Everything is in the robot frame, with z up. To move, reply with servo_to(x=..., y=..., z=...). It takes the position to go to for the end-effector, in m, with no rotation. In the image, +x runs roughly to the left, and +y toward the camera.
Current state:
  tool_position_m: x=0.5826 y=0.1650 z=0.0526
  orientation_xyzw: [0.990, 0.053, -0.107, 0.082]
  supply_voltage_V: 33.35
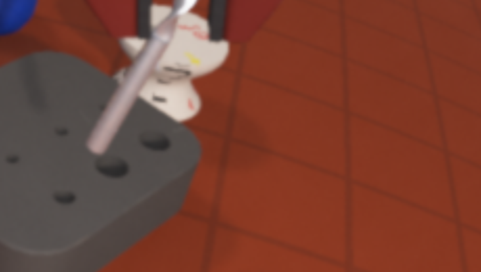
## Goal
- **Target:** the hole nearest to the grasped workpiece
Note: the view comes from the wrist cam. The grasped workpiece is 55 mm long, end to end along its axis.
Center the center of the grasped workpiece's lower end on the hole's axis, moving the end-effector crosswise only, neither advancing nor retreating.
servo_to(x=0.5860, y=0.1649, z=0.0526)
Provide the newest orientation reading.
[0.990, 0.053, -0.107, 0.082]
